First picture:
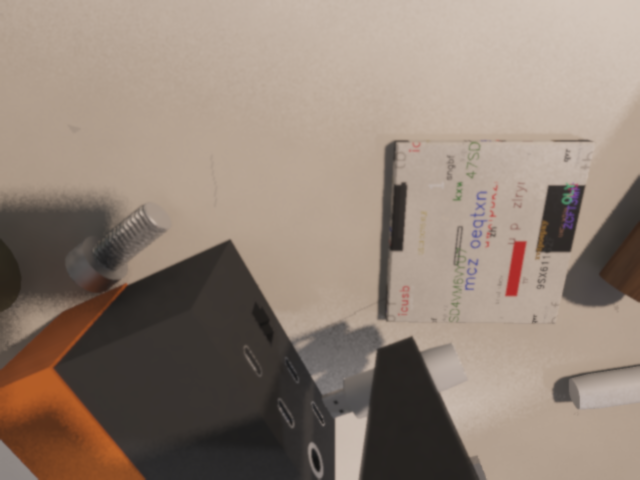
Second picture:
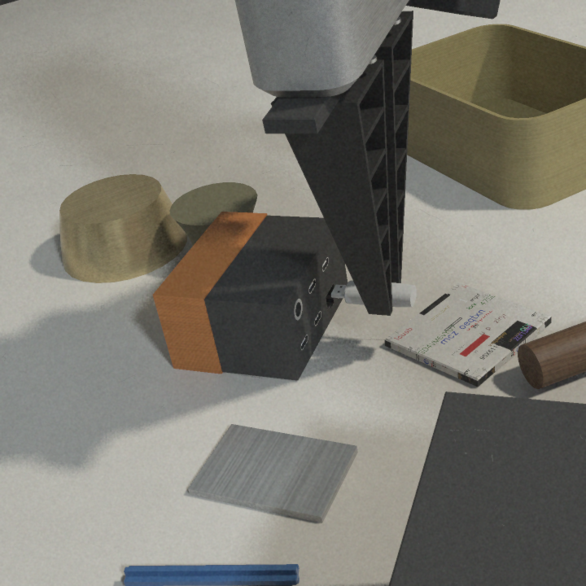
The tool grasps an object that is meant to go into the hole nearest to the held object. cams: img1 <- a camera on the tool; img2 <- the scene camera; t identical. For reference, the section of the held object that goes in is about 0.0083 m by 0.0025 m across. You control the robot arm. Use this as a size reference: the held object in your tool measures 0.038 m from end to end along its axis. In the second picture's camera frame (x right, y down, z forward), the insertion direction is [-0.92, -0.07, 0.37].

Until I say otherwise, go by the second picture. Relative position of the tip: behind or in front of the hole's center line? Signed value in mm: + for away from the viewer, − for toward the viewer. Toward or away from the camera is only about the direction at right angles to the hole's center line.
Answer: -2.3
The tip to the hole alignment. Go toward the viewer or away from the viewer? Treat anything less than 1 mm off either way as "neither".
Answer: Away
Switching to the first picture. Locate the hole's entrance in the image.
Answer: (285, 413)
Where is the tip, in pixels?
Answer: (327, 407)
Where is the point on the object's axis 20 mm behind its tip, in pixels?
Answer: (395, 383)
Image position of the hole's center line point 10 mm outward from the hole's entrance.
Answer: (318, 401)
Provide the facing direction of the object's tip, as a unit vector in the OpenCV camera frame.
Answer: [-0.90, 0.39, 0.20]
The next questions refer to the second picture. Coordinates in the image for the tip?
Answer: (333, 291)
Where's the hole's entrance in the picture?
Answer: (312, 286)
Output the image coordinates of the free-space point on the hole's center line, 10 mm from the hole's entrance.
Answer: (332, 287)
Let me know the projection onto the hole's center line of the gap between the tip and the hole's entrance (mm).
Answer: 11.4 mm
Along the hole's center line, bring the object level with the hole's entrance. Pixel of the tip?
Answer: (310, 289)
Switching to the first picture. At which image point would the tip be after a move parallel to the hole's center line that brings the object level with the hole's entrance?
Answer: (290, 420)
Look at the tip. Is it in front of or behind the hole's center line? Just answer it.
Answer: Behind
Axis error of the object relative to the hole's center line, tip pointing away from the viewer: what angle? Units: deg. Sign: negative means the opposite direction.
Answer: 0
